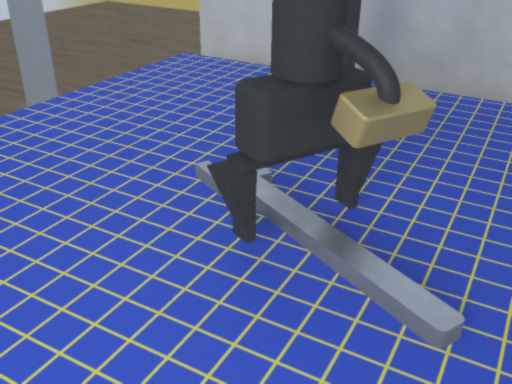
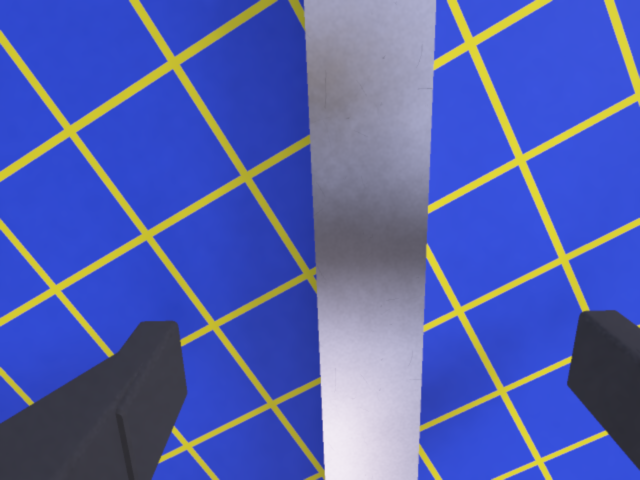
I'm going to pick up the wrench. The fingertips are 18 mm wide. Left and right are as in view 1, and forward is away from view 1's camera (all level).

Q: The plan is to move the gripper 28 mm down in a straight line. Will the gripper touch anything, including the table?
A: Yes.
